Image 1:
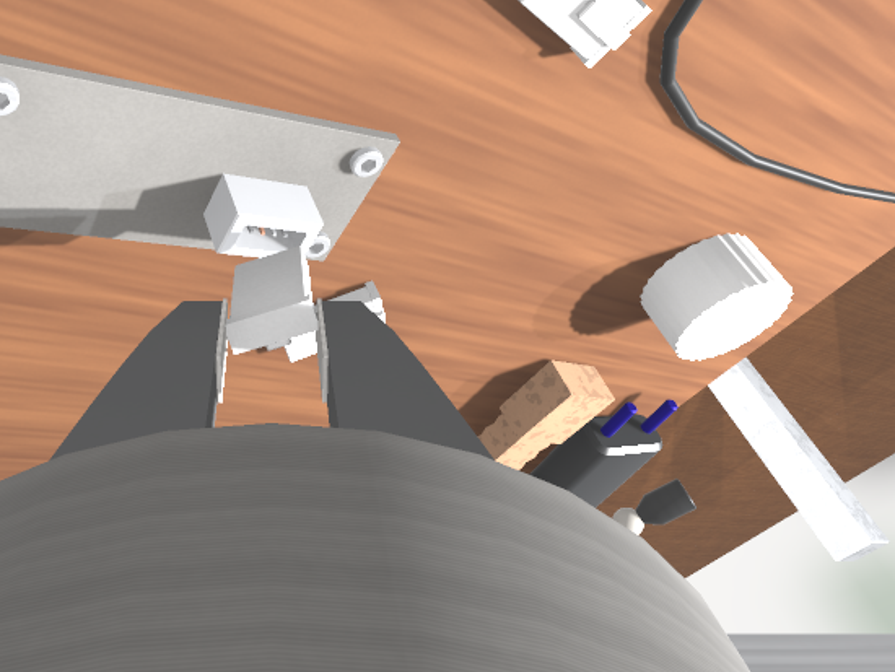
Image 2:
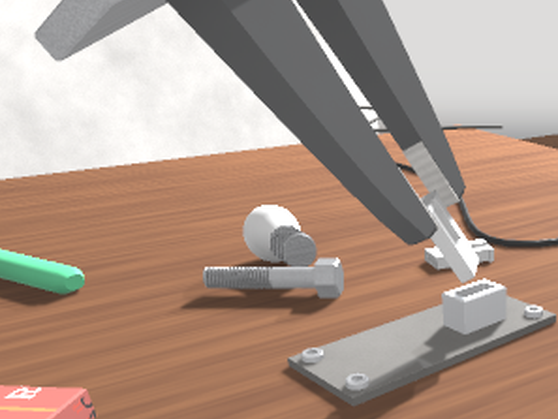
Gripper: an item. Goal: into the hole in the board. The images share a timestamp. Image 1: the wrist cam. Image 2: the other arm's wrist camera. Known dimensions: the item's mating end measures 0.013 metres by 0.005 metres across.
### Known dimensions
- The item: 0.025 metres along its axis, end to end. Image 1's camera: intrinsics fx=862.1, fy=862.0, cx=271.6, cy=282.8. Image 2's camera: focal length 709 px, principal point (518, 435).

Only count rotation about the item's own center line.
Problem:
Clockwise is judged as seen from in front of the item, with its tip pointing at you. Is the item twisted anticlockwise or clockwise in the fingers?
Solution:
clockwise
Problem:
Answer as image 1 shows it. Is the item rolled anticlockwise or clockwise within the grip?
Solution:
anticlockwise
